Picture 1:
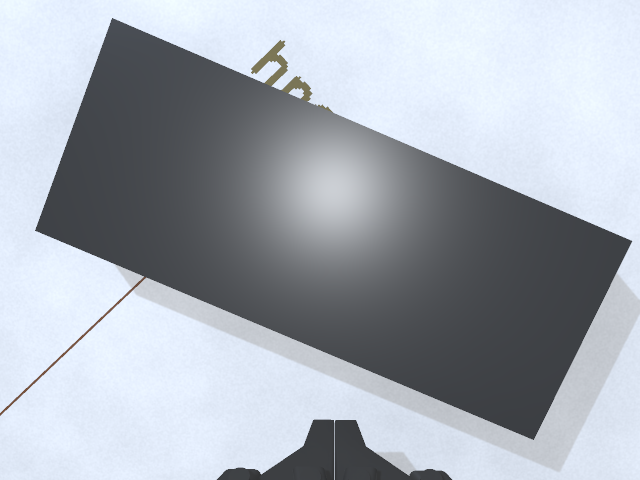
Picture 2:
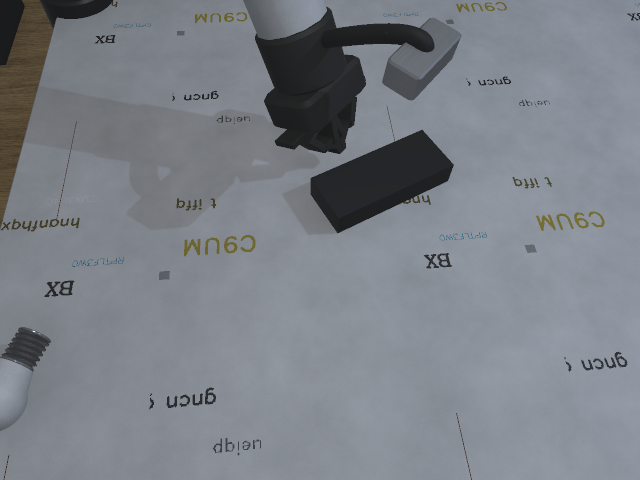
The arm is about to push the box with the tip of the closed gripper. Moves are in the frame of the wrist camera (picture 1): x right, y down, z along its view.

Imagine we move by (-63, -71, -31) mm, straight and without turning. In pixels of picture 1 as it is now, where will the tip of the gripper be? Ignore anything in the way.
(12, 143)

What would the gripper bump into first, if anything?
Nothing
